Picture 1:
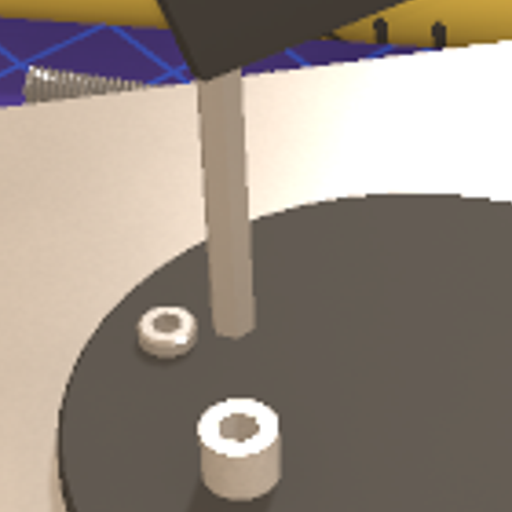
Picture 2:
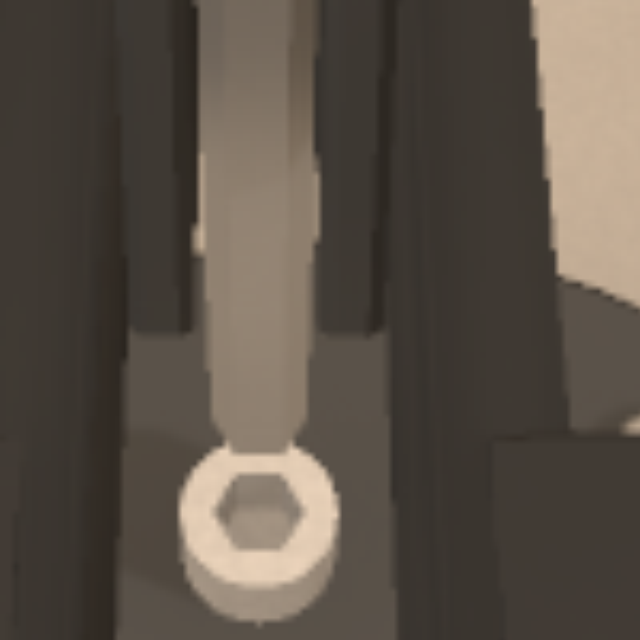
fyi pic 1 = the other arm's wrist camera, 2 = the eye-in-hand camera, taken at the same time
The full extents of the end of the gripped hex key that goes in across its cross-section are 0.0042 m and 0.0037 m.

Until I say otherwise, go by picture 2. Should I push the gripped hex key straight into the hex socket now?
Yes. It's lined up and straight, so guide it straight in.
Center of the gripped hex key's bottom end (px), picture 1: (233, 325)
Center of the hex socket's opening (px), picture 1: (238, 427)
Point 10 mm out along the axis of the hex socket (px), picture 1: (234, 350)
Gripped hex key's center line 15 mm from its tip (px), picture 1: (226, 199)
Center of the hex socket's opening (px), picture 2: (259, 512)
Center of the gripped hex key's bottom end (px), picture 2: (259, 419)
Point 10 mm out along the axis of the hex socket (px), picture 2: (259, 441)
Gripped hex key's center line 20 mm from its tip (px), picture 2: (258, 239)
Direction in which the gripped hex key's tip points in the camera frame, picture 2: [-0.02, 0.53, 0.85]
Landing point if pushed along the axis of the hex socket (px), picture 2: (259, 513)
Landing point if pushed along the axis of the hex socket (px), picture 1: (239, 427)
